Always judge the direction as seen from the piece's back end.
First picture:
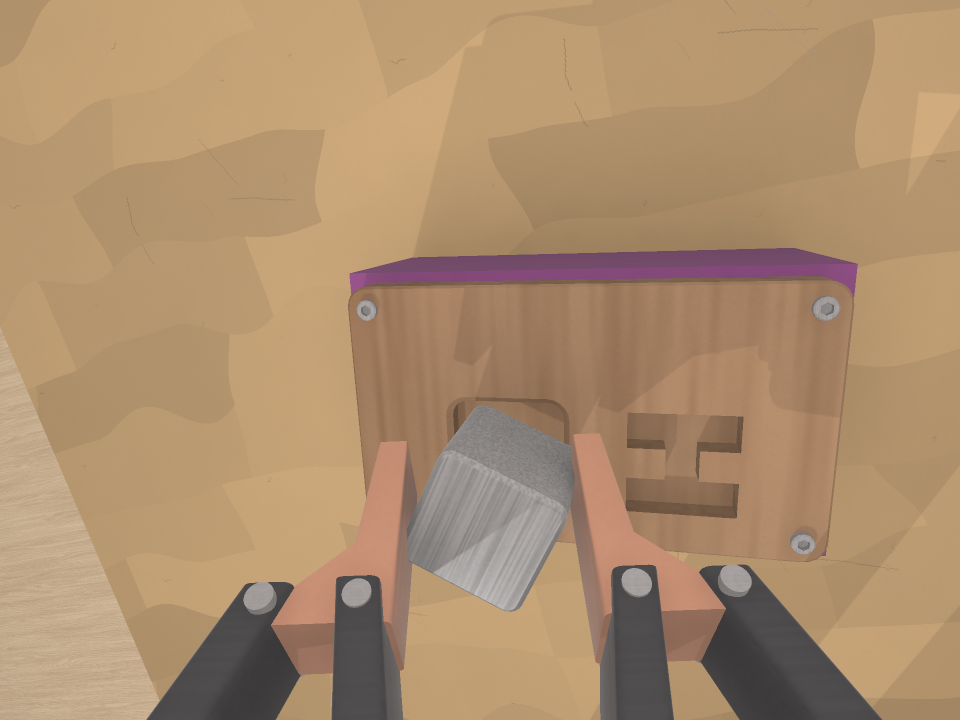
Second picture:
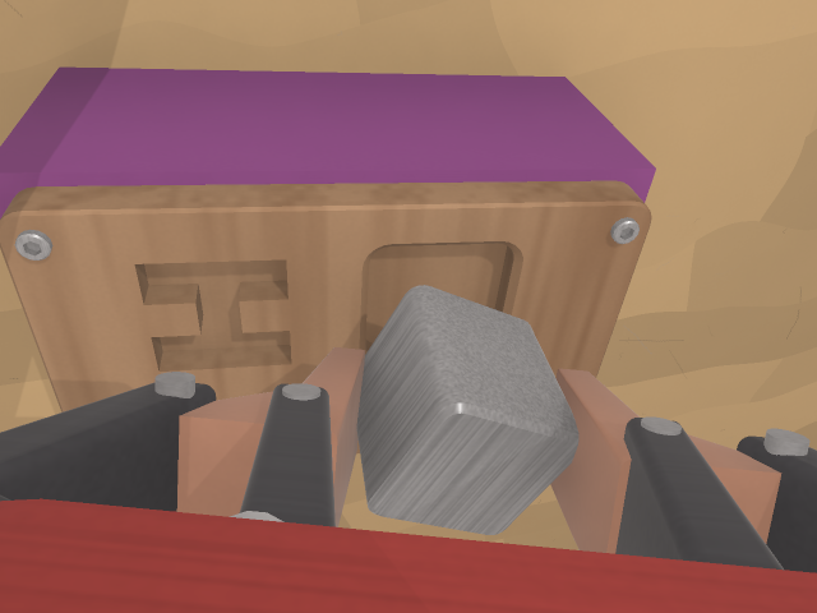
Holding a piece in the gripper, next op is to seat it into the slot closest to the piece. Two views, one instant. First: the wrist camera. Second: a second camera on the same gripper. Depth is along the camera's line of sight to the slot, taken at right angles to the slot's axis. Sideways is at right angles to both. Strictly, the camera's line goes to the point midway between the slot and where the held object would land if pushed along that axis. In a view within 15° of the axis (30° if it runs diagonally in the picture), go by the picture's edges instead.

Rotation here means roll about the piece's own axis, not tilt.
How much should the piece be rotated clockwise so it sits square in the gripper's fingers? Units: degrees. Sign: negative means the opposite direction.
-25
